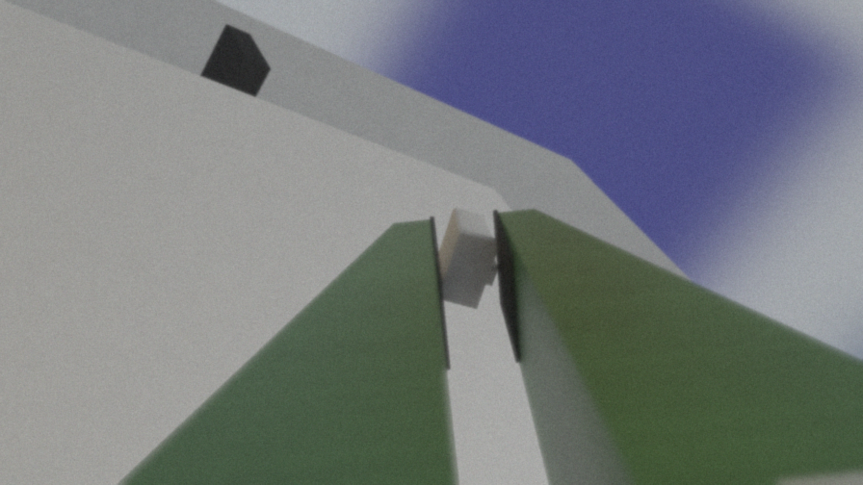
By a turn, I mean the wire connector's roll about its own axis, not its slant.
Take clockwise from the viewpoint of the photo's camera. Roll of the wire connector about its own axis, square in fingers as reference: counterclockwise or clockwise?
clockwise

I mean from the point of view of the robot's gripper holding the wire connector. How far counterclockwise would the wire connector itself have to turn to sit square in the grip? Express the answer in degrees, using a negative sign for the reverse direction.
23

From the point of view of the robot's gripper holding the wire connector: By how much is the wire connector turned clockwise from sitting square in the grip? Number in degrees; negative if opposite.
23

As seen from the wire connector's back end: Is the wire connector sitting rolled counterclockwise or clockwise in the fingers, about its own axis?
clockwise

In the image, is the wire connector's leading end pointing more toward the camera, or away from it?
away
